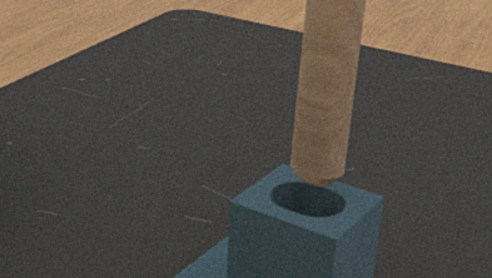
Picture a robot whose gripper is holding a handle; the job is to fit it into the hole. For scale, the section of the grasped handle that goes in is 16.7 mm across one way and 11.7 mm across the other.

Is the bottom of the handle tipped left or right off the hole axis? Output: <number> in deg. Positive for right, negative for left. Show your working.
Bottom at [315, 180]
50 mm back along its center line: [334, 16]
If it were straight, that would be at [330, 18]
The difference has a component of 3.1 px right
At about 3.65 px/mm, that's 3.1 / 3.65 = 0.8 mm
Its rear end leans asin(0.8 / 50) = 1° that way, so its bottom points left
Answer: -1
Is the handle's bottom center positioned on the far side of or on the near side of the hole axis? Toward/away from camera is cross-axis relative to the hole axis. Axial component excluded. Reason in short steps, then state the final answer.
Bottom at [315, 180], hole at [307, 198]
Gap along the axis ≈ 4.2 mm
Pushed straight in, it lands at [314, 192]
Its miss has a component of 7.4 px to the far side
Scale that way ≈ 1.6 px/mm
Offset = 7.4 / 1.6 = 4.6 mm
Answer: far side
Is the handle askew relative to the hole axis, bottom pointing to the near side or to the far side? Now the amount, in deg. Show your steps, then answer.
Bottom at [315, 180]
50 mm back along its center line: [334, 16]
If it were straight, that would be at [330, 18]
The difference has a component of 2.9 px to the far side
At about 1.12 px/mm, that's 2.9 / 1.12 = 2.6 mm
Its rear end leans asin(2.6 / 50) = 3° that way, so its bottom points to the near side
Answer: near side, 3°
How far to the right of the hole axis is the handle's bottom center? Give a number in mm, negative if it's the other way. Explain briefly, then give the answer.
Bottom at [315, 180], hole at [307, 198]
Gap along the axis ≈ 4.2 mm
Pushed straight in, it lands at [314, 192]
Its miss has a component of 6.1 px right
Scale that way ≈ 3.33 px/mm
Offset = 6.1 / 3.33 = 1.8 mm
Answer: 1.8
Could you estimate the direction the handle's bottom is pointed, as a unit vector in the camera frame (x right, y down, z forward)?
[-0.07, 0.89, 0.45]
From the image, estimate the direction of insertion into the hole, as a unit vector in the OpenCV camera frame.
[-0.04, 0.87, 0.49]
